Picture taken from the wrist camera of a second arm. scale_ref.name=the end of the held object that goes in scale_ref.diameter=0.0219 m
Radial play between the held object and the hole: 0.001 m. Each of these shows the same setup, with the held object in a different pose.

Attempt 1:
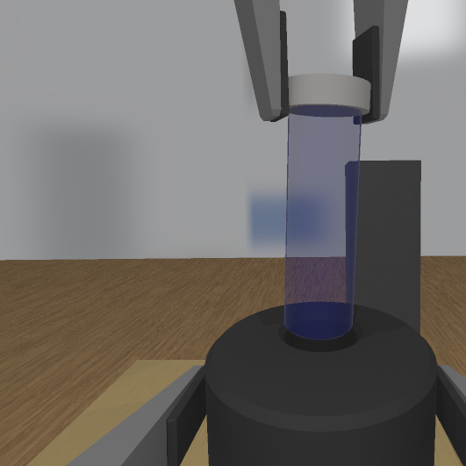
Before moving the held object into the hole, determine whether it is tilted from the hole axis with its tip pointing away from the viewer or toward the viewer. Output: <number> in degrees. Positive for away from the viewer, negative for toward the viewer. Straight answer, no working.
1

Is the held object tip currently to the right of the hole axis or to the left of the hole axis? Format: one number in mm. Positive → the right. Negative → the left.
-1

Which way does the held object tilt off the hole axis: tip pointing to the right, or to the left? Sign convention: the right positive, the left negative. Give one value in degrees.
-2

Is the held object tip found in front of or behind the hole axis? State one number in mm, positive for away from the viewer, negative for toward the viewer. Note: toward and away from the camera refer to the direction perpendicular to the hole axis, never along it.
-3
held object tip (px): [318, 324]

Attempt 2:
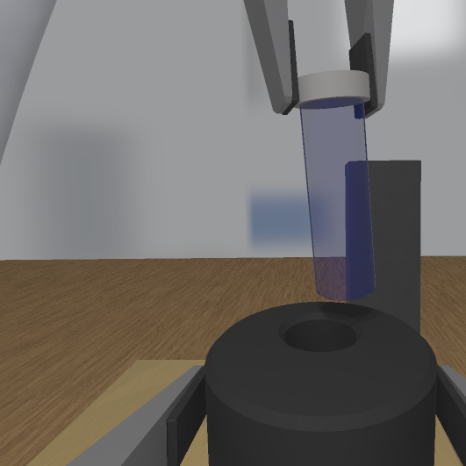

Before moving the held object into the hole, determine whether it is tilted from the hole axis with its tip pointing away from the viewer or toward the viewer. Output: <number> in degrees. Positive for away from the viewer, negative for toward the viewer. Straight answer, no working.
2

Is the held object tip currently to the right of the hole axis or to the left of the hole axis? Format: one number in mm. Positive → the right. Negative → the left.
9

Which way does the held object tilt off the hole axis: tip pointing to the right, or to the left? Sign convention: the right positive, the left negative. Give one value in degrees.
4

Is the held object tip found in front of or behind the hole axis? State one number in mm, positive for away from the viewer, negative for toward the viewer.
15
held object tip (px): [345, 289]

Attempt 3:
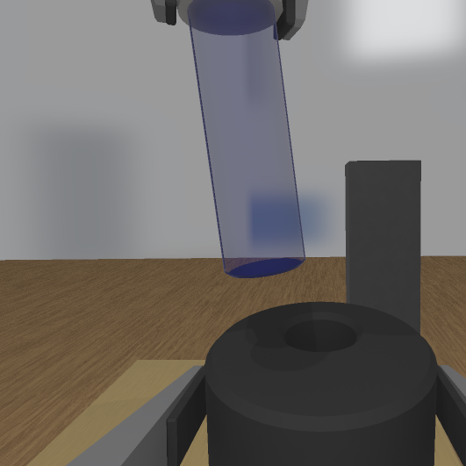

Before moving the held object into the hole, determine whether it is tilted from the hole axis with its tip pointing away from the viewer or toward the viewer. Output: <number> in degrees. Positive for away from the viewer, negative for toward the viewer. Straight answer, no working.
-3

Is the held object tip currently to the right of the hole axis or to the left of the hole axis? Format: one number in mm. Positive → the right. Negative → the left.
-16

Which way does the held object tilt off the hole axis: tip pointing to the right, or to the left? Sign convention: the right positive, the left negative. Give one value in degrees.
6

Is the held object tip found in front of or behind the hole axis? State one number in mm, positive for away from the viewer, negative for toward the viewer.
-17
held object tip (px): [266, 267]

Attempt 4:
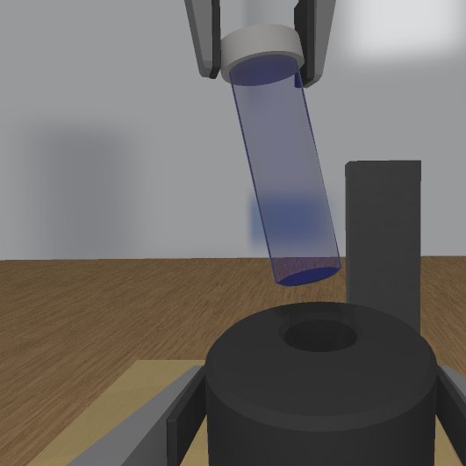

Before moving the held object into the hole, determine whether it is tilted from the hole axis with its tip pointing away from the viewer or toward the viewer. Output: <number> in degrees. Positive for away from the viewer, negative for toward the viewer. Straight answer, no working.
-5

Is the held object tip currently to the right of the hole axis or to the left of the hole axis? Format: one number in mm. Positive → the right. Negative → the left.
-4

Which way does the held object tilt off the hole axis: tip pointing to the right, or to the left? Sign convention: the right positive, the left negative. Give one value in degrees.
12

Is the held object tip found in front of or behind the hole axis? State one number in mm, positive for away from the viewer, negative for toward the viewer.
-1
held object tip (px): [309, 276]

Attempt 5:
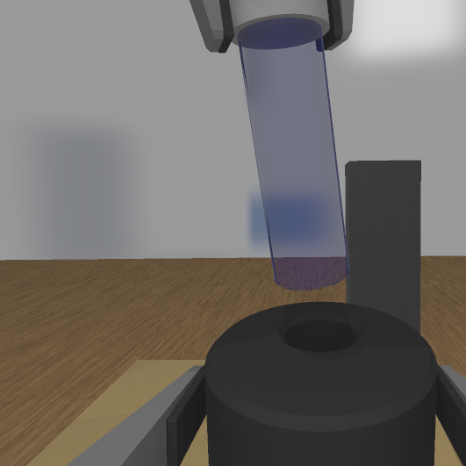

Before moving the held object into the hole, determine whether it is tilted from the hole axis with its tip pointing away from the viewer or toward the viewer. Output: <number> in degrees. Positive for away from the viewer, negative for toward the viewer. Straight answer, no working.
3

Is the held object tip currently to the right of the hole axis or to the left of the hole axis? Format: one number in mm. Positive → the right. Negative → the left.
-2

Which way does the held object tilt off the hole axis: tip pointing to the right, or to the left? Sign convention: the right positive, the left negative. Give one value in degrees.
7

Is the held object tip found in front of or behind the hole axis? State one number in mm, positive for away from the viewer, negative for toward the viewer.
-11
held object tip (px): [312, 276]

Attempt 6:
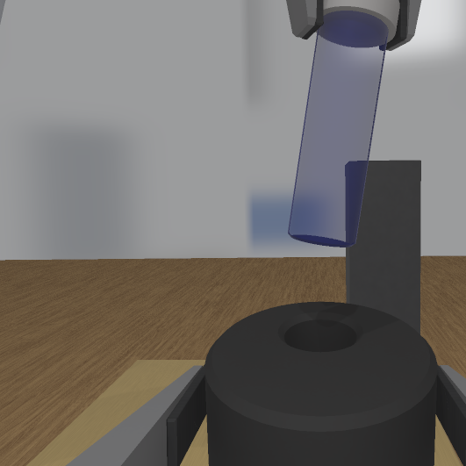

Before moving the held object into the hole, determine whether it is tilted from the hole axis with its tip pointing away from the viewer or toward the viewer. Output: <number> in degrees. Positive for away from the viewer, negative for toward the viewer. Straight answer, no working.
-4

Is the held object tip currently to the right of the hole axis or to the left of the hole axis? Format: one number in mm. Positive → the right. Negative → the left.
0

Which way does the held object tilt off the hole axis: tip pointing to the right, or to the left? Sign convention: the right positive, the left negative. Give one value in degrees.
-9

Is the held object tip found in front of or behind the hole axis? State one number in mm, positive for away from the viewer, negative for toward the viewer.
-1
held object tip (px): [321, 240]

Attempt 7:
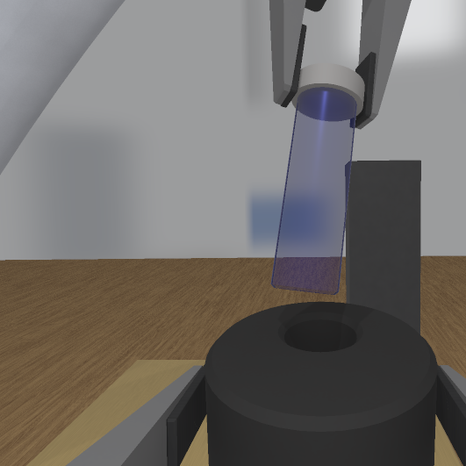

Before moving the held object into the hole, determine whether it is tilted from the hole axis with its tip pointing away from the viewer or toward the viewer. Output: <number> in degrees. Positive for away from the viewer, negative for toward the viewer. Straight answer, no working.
-20

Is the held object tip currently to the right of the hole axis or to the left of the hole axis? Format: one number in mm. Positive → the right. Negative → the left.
-5

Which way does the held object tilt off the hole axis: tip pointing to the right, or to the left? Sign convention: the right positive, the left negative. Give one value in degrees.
-7

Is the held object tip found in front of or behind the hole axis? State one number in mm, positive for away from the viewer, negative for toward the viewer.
-2
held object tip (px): [304, 291]

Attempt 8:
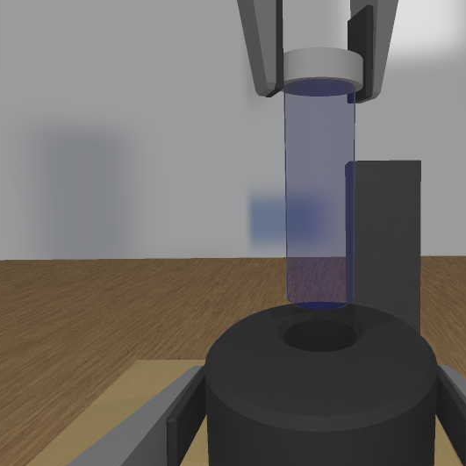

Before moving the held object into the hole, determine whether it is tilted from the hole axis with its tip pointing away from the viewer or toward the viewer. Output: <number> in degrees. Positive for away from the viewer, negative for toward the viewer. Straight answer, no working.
0

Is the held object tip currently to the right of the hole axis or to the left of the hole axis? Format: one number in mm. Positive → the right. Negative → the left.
0

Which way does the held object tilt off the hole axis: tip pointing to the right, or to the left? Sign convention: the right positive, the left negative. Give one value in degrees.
0

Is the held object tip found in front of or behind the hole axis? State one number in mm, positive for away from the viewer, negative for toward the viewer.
0
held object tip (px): [320, 298]
